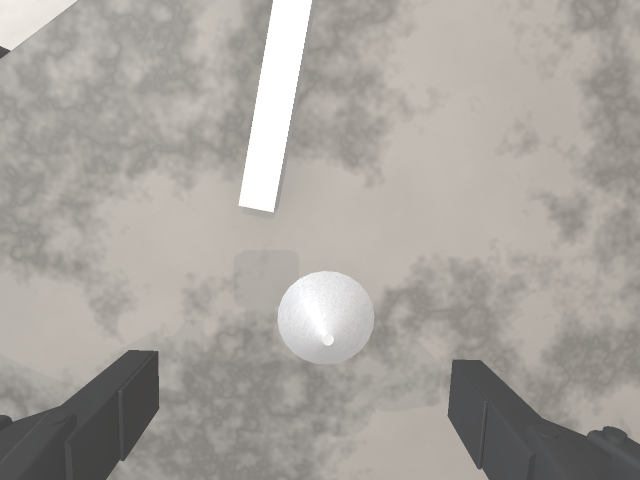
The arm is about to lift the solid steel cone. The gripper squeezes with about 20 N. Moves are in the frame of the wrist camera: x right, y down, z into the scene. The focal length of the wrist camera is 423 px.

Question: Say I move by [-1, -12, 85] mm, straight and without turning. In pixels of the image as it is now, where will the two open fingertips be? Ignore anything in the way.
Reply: [218, 303] and [397, 308]

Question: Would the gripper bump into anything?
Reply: No.

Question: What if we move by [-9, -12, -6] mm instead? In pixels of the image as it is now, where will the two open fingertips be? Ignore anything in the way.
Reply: [121, 345] and [425, 354]

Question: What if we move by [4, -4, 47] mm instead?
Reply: [210, 334] and [427, 341]

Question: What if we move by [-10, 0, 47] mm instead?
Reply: [177, 343] and [393, 350]
